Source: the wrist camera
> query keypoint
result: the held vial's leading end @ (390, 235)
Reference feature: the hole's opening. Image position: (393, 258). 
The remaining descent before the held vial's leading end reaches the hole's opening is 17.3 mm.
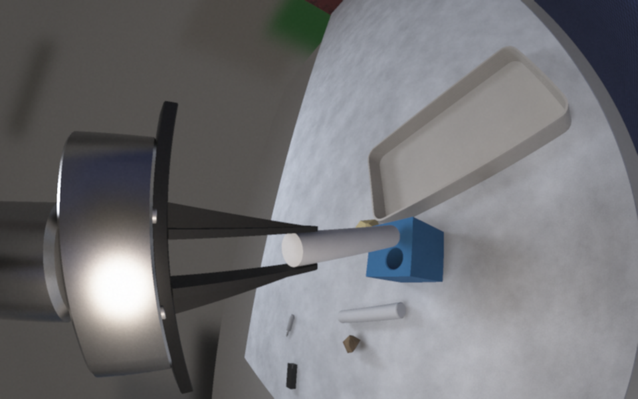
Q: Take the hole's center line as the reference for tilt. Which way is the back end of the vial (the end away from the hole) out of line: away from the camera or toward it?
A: Toward it
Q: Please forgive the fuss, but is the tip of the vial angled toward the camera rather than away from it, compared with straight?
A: No
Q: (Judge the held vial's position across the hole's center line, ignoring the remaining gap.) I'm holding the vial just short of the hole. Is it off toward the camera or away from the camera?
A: It's off toward the camera.
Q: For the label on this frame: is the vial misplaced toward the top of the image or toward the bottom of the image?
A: Top
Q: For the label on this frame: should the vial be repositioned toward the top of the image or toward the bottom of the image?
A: Bottom
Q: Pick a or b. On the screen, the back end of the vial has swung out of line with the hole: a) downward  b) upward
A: a
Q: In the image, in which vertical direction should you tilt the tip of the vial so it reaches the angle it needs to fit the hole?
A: Down
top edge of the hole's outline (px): (397, 247)
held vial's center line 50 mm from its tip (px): (352, 241)
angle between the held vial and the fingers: 0°
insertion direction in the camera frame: [0.84, 0.30, 0.46]
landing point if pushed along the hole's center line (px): (403, 240)
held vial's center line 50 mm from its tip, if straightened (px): (342, 218)
